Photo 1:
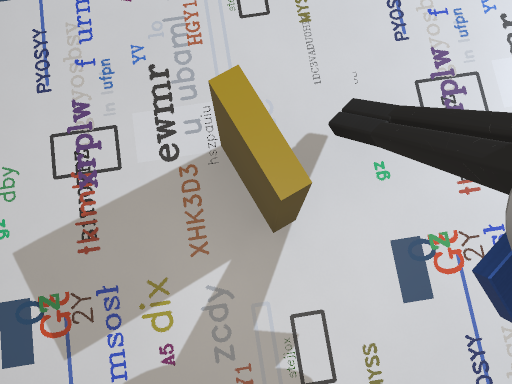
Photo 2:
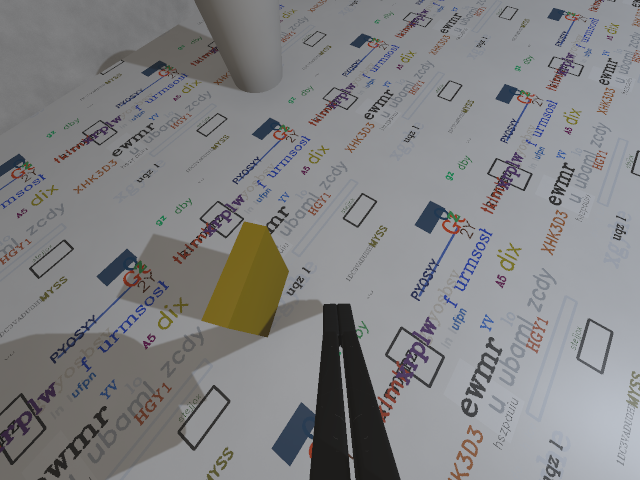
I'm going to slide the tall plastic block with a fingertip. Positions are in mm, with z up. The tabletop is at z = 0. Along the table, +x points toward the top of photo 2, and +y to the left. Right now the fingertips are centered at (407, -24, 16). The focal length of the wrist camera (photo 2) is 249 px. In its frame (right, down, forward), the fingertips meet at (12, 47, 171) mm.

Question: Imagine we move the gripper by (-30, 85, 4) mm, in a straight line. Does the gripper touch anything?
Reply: Yes
